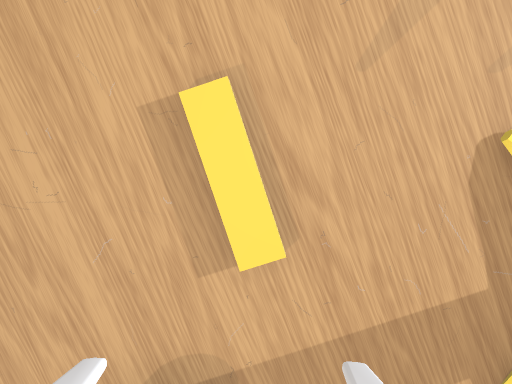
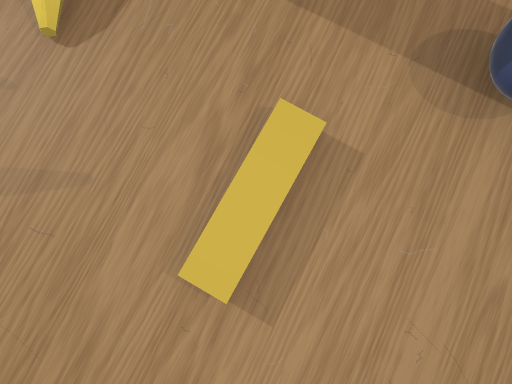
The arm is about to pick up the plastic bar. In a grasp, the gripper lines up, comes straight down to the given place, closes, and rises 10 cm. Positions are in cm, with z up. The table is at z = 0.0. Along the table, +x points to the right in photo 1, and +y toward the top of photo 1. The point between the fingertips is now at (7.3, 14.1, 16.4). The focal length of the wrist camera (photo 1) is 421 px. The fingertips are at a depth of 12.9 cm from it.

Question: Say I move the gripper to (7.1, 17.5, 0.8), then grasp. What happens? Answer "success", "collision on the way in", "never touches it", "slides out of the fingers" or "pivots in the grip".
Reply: success

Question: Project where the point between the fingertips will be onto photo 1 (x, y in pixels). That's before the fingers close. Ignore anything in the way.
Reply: (240, 188)

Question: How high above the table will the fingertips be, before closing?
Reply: 0.8 cm

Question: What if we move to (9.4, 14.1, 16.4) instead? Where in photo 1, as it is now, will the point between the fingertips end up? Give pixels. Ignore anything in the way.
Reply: (293, 365)

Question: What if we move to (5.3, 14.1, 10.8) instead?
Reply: (190, 295)

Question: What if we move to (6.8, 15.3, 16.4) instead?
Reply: (208, 326)

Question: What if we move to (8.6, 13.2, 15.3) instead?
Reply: (269, 372)

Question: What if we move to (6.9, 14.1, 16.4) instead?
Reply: (211, 365)

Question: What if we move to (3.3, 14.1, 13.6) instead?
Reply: (124, 324)

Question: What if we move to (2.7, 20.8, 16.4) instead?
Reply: (62, 144)
